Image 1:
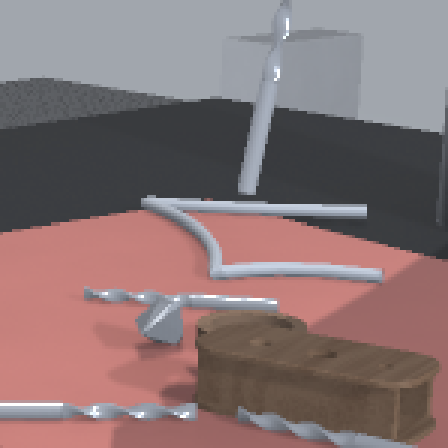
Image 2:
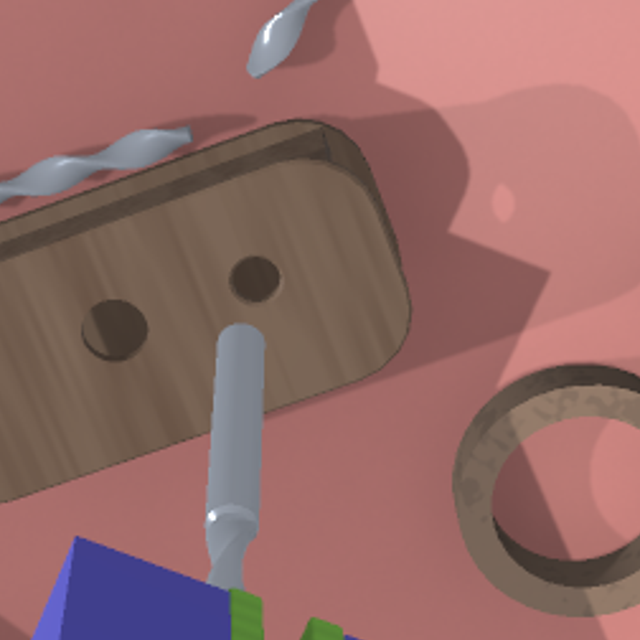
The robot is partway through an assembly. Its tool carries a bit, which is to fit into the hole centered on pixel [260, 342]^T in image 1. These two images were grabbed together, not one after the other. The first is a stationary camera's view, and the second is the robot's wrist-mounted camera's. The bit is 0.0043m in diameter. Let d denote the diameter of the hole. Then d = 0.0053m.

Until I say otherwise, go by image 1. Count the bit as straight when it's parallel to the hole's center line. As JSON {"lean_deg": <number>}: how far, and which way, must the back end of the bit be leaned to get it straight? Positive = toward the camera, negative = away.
{"lean_deg": 6}

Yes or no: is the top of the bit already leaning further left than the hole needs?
no

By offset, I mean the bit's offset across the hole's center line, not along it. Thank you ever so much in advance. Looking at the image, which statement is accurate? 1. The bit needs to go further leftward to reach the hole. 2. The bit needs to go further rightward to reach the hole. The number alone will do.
2

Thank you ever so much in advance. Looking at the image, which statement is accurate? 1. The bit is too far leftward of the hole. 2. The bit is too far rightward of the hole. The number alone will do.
1

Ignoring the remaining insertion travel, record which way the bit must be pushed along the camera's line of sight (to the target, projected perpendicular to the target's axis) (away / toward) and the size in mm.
Away, 6.9 mm
